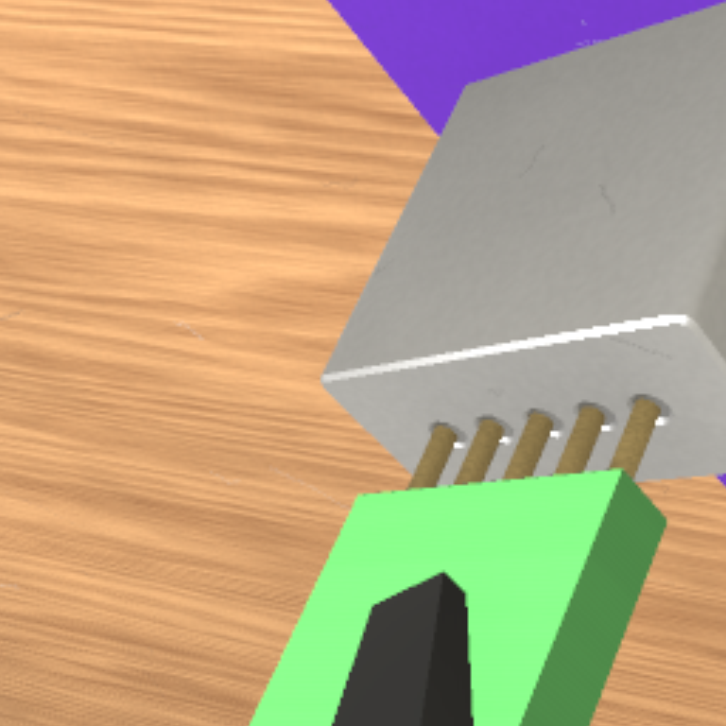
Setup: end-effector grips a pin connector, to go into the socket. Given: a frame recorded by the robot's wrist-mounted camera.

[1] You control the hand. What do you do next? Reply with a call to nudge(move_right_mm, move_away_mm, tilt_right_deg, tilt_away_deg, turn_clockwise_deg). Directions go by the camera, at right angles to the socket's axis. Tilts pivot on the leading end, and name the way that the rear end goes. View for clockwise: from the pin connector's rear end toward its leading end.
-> nudge(0.2, 0.3, 0, 0, 0)
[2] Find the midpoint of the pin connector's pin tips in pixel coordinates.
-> (541, 421)
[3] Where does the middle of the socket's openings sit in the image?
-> (544, 423)
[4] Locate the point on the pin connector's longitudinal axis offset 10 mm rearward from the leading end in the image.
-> (495, 529)
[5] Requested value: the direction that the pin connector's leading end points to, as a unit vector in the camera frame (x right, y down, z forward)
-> [0.34, -0.87, 0.37]
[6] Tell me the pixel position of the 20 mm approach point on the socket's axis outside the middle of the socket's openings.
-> (449, 645)
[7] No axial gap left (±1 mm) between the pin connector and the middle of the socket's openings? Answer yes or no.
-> Yes
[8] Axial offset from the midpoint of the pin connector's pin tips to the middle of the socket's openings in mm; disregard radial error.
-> 0 mm
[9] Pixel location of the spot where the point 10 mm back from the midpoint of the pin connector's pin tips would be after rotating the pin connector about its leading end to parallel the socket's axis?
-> (495, 529)
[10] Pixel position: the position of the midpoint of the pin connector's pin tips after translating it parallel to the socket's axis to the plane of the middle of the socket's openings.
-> (542, 419)
